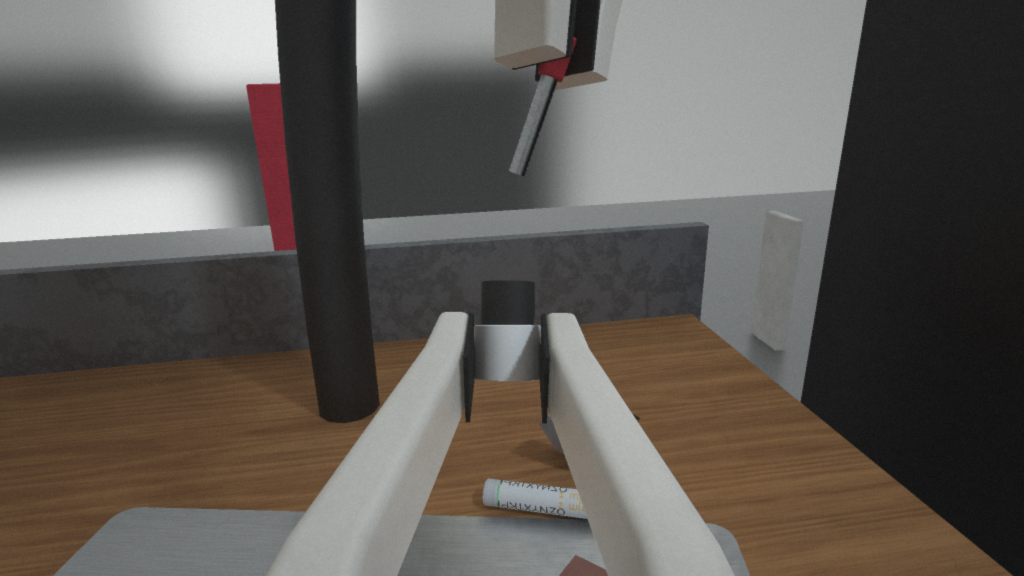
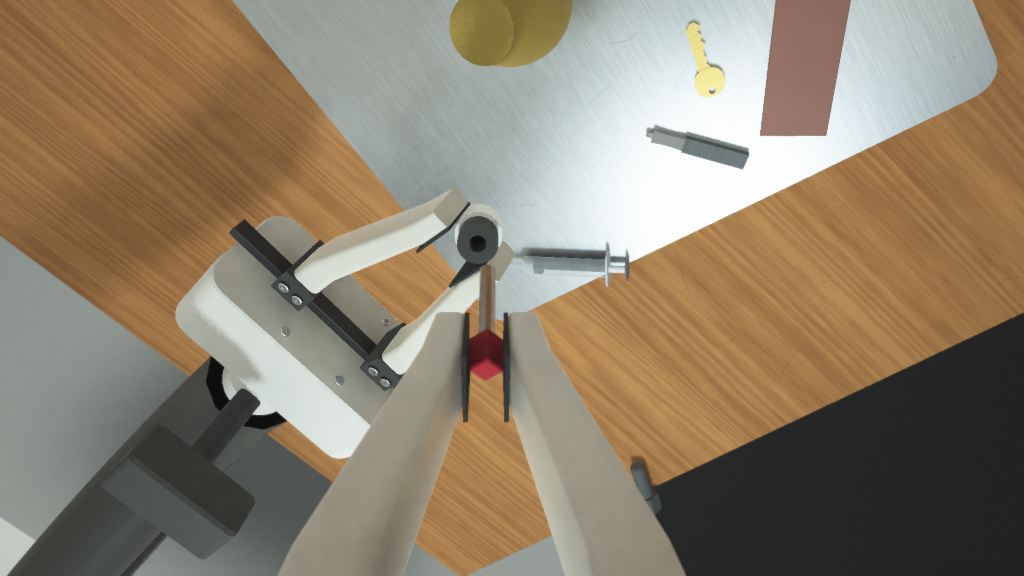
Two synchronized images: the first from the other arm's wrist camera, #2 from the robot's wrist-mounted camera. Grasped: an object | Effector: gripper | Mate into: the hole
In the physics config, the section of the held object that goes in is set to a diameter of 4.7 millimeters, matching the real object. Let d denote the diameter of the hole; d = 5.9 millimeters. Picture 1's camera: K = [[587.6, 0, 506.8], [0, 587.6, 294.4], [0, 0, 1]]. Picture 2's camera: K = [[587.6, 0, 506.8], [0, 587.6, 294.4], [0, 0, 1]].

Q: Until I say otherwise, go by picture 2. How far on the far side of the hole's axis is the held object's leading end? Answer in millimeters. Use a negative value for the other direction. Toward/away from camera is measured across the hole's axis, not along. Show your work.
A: Picture 2: tip at (487, 270), hole at (477, 243)
Picture 1: tip at (516, 173), hole at (507, 282)
Let g be the gap along the axis, d the offset away from picture 2's camera, and s the offset to the right in picture 2
s ≈ 3.6 mm
In picture 2 it looks 7.6 mm out along the axis: 0.27 g + 0.96 d - 0.03 s = 7.6
In picture 1 it looks 30.3 mm out along the axis: 1.0 g + 0.05 d - 0.06 s = 30.3
Solving: g = 30.5 mm, d = -0.6 mm
=> -0.6
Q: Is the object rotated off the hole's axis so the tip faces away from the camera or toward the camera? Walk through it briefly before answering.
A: If it were straight, the object would be seen about 18° from end-on
It's seen about 44° from end-on
Its rear end leans 44 - 18 = 26° away from the camera, so its tip points toward the camera
=> Toward
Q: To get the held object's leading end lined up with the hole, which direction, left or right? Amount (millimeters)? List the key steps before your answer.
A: Tip at (487, 270), hole at (477, 243)
Gap along the axis ≈ 30.6 mm
Pushed straight in, it lands at (488, 243)
Its miss has a component of 10.4 px right
Scale that way ≈ 2.87 px/mm
Offset = 10.4 / 2.87 = 3.6 mm
=> Left, 3.6 mm
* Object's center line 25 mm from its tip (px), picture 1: (547, 83)
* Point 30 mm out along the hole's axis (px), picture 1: (509, 172)
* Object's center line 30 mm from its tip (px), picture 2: (486, 348)
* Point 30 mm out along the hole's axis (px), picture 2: (475, 270)
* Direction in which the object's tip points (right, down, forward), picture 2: [-0.01, -0.72, 0.69]
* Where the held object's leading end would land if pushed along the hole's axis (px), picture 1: (515, 283)
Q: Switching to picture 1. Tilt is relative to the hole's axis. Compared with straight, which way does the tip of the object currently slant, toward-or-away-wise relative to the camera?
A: Away from the camera
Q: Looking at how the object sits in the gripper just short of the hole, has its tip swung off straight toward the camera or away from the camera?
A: Its tip has swung 18° away from the camera.
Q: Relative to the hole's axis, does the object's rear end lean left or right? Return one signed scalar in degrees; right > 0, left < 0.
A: +19
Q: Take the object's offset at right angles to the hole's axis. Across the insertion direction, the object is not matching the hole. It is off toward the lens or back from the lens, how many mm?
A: Back from the lens, 2.9 mm.
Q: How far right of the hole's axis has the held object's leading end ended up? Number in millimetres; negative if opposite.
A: +2.2
